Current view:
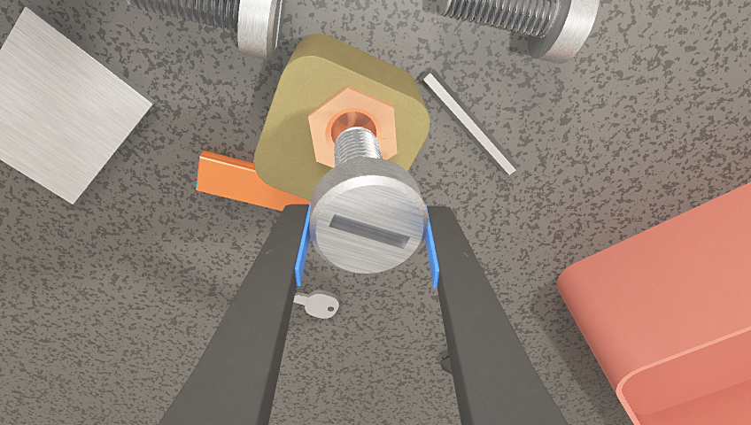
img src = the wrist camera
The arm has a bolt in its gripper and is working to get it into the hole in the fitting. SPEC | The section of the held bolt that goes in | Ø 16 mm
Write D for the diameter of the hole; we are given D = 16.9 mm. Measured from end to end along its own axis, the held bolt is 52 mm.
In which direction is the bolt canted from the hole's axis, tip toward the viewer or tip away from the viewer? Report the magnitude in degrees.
0°

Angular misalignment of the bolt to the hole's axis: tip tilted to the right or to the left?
Left

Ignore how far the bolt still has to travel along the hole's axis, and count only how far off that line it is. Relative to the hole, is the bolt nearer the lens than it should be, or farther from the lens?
Farther
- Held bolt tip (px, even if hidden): (356, 146)
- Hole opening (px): (353, 135)
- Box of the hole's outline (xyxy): [330, 113, 376, 156]
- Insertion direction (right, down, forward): [-0.03, -0.53, 0.85]
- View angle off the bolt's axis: 25°
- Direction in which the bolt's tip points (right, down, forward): [-0.10, -0.53, 0.84]
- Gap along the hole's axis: 8.0 mm
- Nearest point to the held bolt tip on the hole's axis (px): (353, 144)
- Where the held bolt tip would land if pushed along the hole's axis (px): (356, 137)
